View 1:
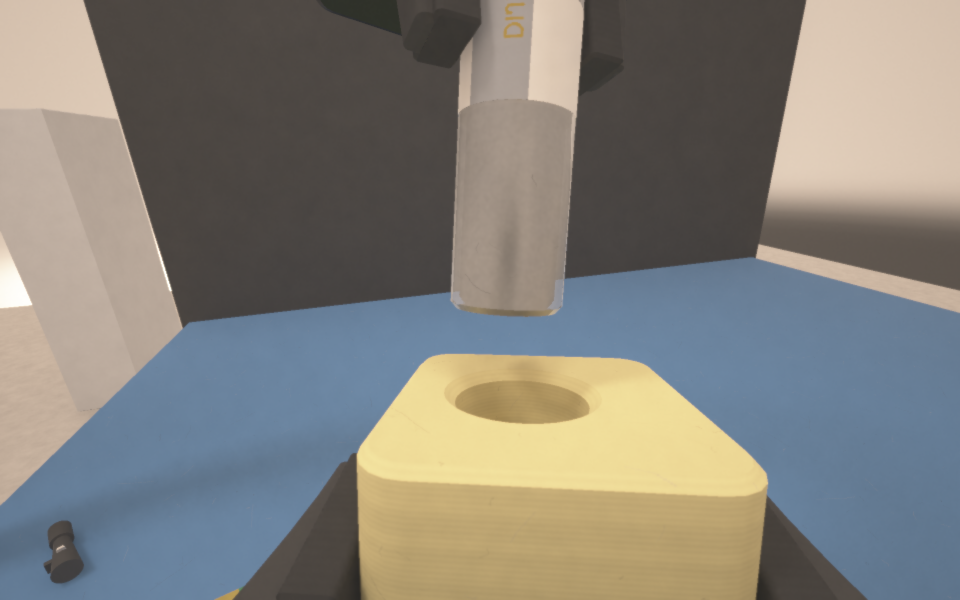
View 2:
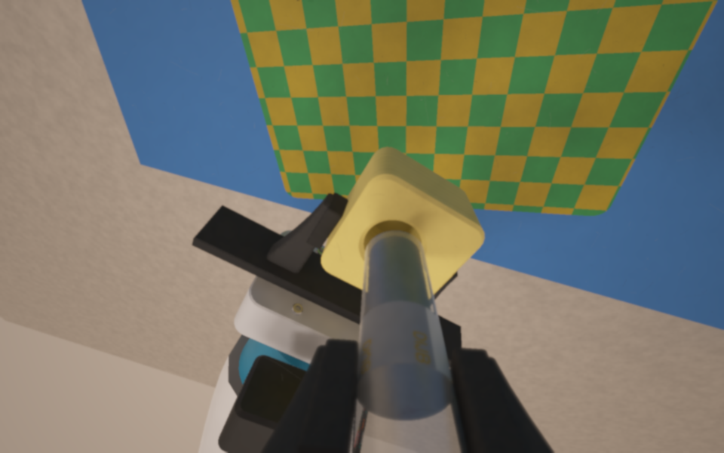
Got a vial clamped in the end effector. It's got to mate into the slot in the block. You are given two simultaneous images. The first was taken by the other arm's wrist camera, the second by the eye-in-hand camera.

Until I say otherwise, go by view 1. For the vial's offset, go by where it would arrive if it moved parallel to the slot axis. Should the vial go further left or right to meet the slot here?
right
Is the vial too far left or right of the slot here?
left
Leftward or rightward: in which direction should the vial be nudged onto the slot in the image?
Rightward
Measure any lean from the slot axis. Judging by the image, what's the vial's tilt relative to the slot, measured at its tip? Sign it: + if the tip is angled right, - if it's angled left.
-2°
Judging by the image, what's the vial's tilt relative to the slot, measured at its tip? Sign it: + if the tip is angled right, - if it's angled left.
-2°
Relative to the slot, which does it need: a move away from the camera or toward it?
toward
